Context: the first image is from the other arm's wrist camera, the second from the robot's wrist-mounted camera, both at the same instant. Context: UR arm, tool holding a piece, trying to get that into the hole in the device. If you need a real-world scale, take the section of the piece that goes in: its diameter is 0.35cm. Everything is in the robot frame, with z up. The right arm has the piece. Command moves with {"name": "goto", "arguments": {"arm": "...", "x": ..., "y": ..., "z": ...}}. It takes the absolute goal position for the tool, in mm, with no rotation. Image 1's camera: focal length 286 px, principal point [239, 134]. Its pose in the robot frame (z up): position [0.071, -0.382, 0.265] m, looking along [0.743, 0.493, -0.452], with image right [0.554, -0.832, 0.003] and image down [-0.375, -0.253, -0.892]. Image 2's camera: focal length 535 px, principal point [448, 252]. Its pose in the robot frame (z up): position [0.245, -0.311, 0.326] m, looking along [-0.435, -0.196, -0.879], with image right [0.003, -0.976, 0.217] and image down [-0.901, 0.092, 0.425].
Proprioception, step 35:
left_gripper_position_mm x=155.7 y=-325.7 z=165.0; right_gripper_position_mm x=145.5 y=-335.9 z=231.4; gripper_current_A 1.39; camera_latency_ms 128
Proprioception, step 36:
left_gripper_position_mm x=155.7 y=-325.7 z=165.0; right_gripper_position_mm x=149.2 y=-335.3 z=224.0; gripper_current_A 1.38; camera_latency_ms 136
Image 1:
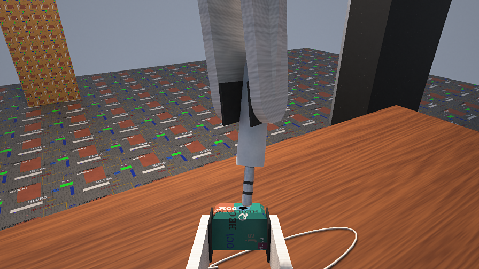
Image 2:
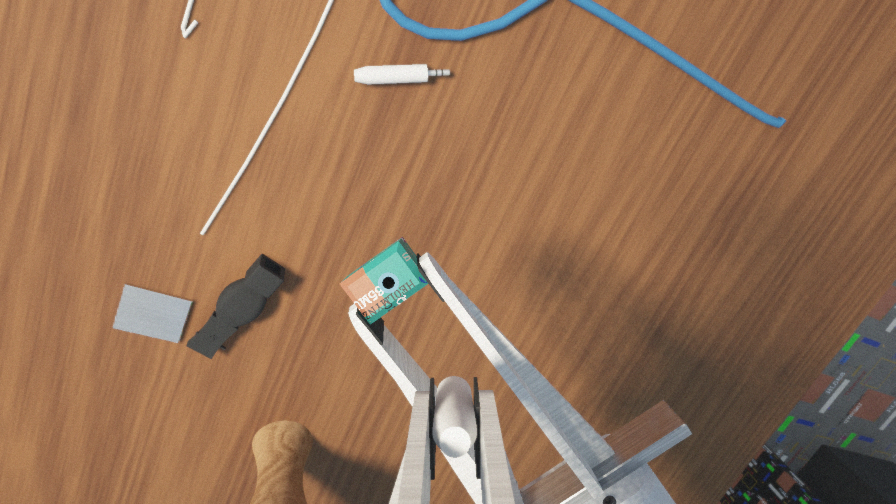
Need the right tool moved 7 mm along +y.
{"name": "goto", "arguments": {"arm": "right", "x": 149.2, "y": -328.3, "z": 224.0}}
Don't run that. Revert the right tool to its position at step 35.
{"name": "goto", "arguments": {"arm": "right", "x": 145.5, "y": -335.9, "z": 231.4}}
